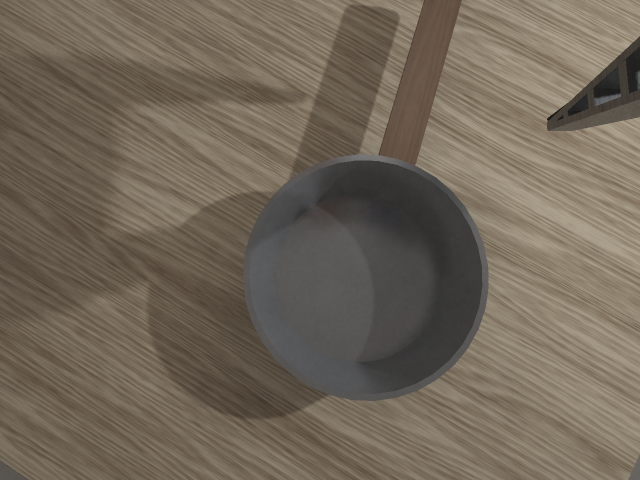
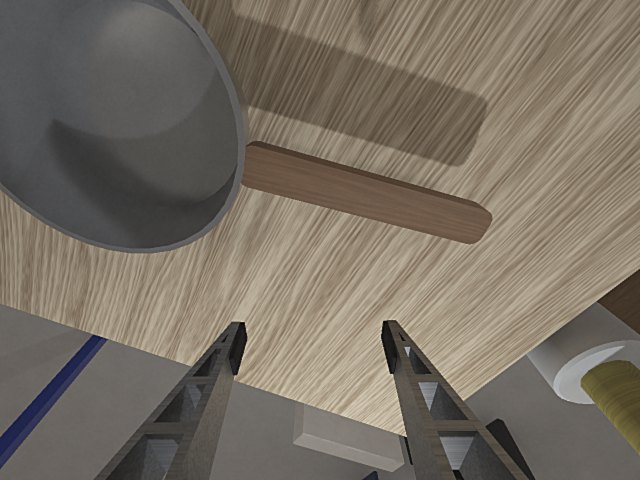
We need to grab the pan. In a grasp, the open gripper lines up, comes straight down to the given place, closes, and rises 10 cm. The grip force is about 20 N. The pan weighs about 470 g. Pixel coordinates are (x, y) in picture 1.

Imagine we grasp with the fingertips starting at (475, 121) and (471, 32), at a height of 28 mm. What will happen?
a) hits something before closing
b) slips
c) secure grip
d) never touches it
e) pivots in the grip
d
